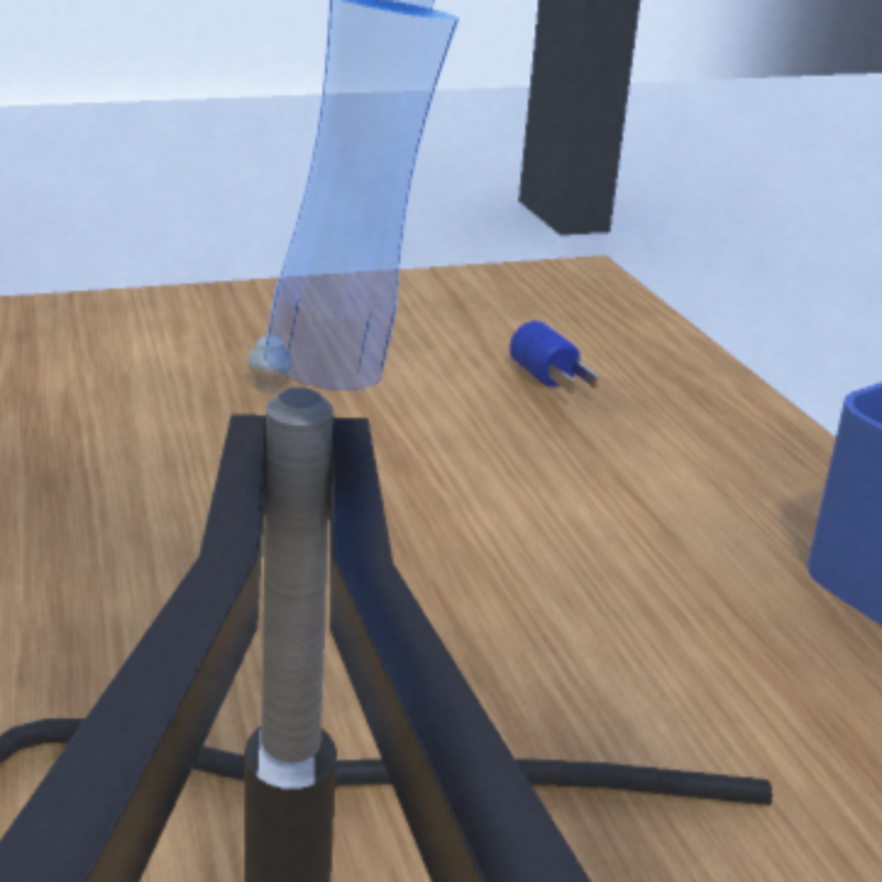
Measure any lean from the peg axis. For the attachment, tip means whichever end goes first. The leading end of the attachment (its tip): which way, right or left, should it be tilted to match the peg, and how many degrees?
Right, 9°
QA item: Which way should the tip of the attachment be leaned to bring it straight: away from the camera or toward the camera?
The tip should be leaned 4° away from the camera.
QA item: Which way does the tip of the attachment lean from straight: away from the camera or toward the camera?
The tip leans 4° toward the camera.
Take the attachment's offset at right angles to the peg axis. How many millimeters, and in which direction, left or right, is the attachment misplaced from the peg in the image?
2.7 mm, right
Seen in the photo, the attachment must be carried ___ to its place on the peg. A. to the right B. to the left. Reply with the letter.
B
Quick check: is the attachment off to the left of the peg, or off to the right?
It's off to the right.
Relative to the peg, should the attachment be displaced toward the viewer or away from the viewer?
Toward the viewer
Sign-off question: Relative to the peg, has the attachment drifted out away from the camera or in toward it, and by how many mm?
Out away from the camera, 1.0 mm
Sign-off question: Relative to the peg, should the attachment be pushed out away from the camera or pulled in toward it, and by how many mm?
In toward the camera, 1.0 mm
